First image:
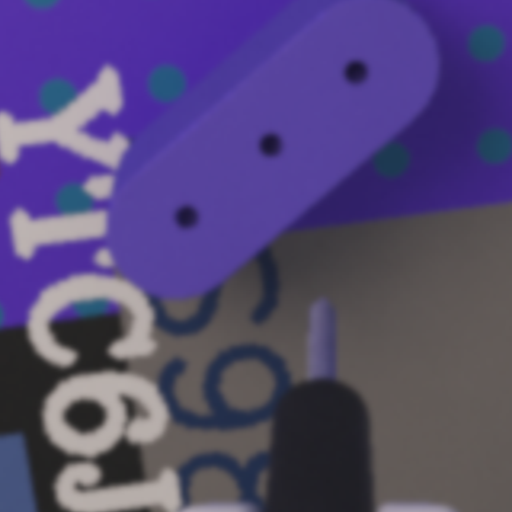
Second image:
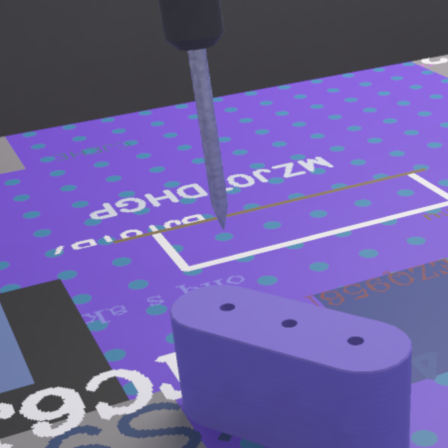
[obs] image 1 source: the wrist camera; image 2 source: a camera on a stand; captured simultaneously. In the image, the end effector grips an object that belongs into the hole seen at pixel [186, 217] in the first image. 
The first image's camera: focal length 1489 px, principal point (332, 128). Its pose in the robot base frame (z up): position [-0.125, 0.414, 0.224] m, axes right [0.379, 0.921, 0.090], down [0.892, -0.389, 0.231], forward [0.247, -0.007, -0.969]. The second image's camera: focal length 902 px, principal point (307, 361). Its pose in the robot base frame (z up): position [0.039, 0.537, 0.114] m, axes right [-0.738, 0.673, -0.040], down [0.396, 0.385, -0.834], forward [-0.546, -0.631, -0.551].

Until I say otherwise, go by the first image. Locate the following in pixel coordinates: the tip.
(323, 299)
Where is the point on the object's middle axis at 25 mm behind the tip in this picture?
(321, 378)
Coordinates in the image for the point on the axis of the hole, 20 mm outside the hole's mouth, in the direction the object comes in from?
(186, 259)
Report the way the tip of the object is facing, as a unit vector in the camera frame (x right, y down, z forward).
[0.00, -0.26, 0.97]
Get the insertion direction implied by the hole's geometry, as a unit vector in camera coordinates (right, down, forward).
[-0.09, -0.23, 0.97]
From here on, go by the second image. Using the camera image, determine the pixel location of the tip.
(223, 229)
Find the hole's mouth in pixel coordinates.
(227, 307)
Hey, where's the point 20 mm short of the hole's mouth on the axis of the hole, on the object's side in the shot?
(219, 228)
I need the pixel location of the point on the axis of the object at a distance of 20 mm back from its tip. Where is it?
(208, 128)
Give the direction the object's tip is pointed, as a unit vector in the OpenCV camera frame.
[0.10, 0.87, 0.48]
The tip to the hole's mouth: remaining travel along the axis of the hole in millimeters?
28 mm
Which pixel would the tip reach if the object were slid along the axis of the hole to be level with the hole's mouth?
(235, 349)
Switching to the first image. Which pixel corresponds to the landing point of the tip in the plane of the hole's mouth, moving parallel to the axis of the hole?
(307, 235)
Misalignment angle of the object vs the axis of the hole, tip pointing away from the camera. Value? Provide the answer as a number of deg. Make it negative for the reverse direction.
-1.0
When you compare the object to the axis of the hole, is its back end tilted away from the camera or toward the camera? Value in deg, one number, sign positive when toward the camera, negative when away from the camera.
-1.0
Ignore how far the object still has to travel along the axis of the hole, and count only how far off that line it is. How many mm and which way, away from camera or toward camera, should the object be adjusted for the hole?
5 mm toward the camera.
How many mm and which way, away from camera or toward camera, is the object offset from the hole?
5 mm away from the camera.
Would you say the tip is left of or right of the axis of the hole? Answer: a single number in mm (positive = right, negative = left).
18
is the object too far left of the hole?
no
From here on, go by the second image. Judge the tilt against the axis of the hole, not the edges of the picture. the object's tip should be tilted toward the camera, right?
no
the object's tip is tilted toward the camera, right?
yes
